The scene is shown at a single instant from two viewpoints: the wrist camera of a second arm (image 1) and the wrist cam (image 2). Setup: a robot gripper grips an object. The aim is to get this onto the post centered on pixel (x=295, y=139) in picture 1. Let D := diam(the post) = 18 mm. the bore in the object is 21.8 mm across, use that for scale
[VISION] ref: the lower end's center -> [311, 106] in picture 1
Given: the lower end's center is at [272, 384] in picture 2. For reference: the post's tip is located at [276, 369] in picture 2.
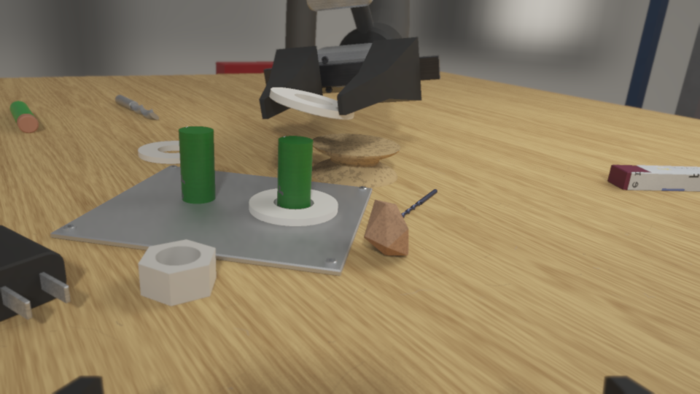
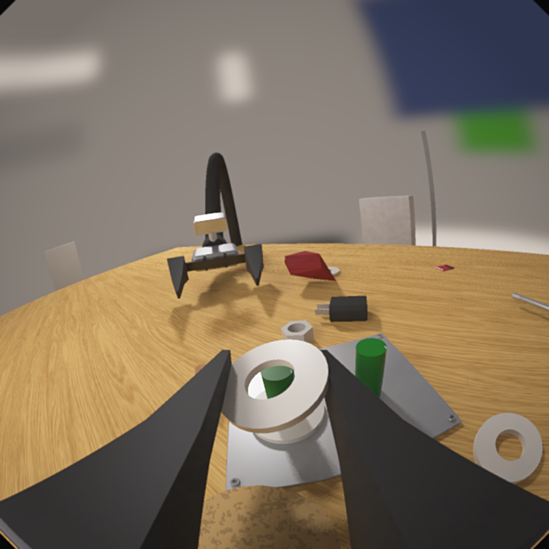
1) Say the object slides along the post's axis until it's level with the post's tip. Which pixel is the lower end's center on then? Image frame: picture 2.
[277, 404]
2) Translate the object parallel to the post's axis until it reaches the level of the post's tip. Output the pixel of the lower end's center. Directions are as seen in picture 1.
[311, 130]
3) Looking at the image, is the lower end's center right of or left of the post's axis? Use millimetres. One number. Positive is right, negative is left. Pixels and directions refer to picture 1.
8.1
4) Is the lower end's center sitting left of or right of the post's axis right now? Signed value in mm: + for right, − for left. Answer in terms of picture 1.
8.1
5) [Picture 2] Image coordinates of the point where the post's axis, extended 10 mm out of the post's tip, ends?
[273, 354]
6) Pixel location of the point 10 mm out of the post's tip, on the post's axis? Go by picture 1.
[296, 120]
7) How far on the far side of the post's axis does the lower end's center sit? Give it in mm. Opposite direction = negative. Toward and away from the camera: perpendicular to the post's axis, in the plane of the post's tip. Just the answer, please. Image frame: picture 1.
24.2
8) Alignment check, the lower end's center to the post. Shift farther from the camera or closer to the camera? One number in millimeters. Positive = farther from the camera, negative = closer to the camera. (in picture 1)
-24.2
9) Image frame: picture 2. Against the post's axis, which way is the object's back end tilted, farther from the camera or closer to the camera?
Closer
